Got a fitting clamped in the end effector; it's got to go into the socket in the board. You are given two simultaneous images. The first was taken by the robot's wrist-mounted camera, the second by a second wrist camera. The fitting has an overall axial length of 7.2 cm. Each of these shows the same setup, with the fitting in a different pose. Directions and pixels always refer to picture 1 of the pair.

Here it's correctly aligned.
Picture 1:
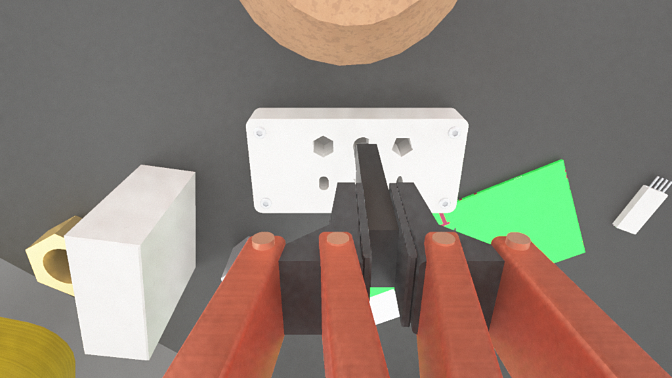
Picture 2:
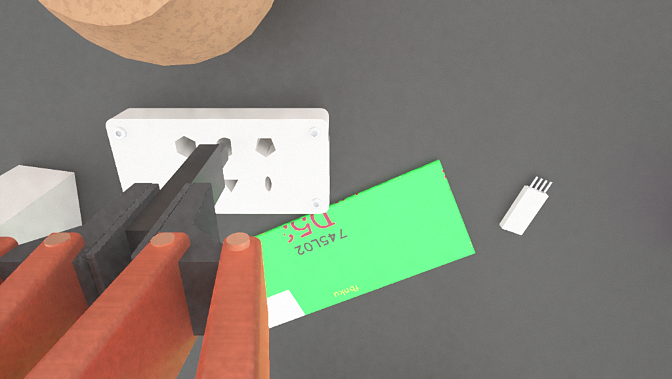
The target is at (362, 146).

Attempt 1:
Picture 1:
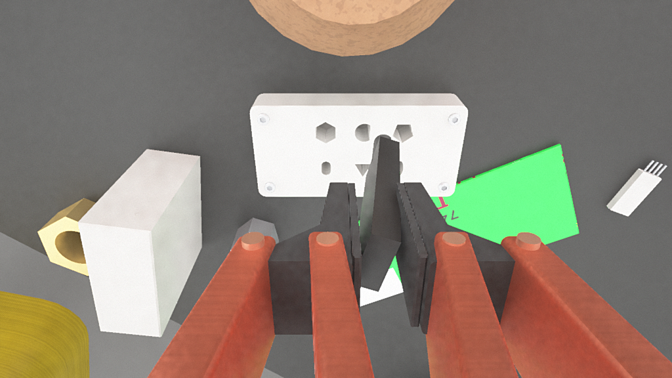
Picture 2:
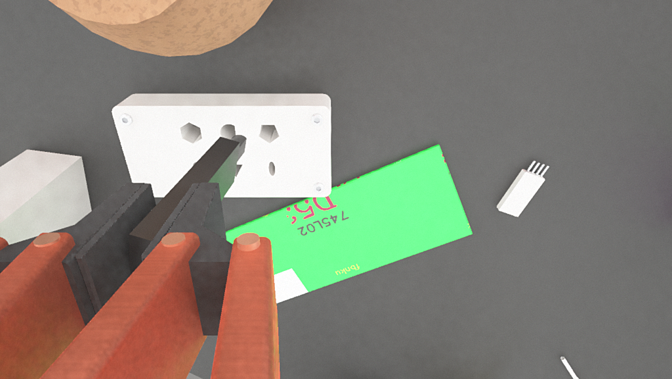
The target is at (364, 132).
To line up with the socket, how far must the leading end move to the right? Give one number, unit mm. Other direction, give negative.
-6.8
